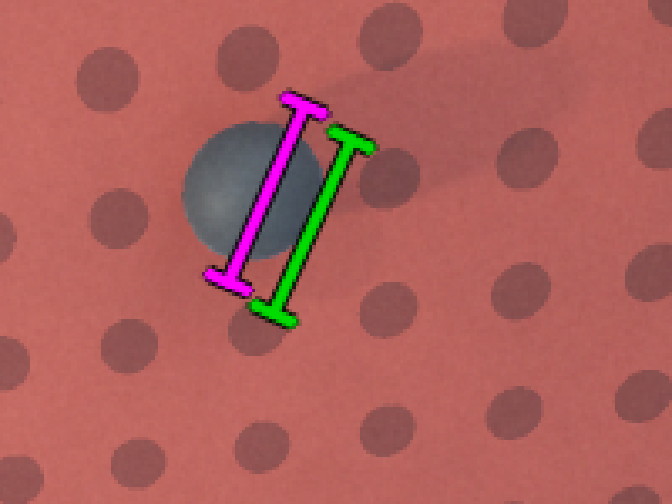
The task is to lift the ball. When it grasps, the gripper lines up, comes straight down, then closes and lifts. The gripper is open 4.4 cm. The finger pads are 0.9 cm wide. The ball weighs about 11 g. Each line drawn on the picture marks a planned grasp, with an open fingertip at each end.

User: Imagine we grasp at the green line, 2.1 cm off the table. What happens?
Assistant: A finger catches its edge, and pushes it aside.
